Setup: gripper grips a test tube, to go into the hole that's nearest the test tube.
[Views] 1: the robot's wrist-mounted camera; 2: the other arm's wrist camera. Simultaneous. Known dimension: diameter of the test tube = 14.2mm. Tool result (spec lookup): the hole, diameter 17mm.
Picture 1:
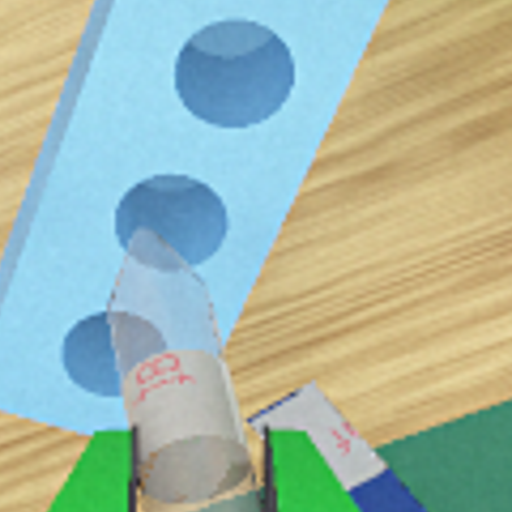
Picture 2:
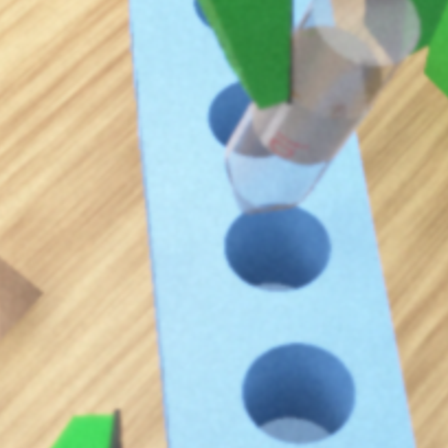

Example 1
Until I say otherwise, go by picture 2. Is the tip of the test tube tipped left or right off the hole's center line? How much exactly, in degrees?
Left, 15°
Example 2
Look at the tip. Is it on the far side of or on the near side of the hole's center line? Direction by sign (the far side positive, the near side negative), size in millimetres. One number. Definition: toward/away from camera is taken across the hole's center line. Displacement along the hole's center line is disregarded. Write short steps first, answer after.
Picture 2: tip at [246, 203], hole at [277, 246]
Picture 1: tip at [144, 236], hole at [171, 223]
Let g be the gap along the axis, d the offset away from picture 2's camera, and s the offset to the right in picture 2
s ≈ -5.1 mm
In picture 2 it looks 6.2 mm out along the axis: 0.56 g + 0.83 d + 0.01 s = 6.2
In picture 1 it looks 1.9 mm out along the axis: 0.52 g - 0.75 d + 0.41 s = 1.9
Solving: g = 9.4 mm, d = 1.2 mm
Answer: 1.2
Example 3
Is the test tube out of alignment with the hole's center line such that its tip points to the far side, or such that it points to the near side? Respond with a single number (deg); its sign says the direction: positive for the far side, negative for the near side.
8
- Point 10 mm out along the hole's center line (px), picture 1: [171, 259]
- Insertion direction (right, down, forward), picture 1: [0.00, -0.52, 0.86]
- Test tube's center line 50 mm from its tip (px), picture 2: [356, 33]
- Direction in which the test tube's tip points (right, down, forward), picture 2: [-0.28, 0.45, 0.85]
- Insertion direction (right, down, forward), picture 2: [-0.03, 0.59, 0.80]
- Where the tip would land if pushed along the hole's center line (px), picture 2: [245, 238]
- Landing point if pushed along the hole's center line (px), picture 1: [145, 202]
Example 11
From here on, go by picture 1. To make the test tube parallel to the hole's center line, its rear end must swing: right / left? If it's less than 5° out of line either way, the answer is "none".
Left
